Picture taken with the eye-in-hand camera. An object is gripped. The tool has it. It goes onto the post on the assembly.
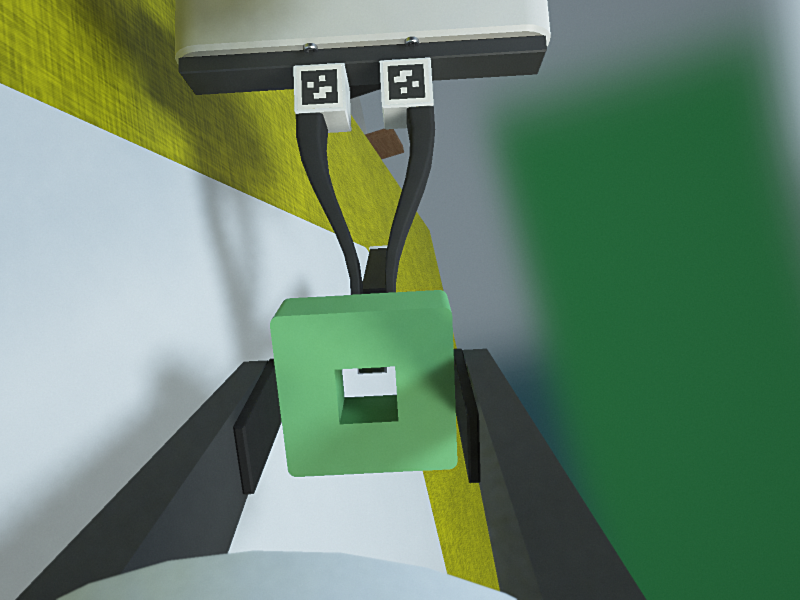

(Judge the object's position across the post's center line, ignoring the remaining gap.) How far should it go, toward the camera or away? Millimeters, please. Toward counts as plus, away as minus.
+1.1 mm

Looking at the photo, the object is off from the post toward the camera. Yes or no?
No
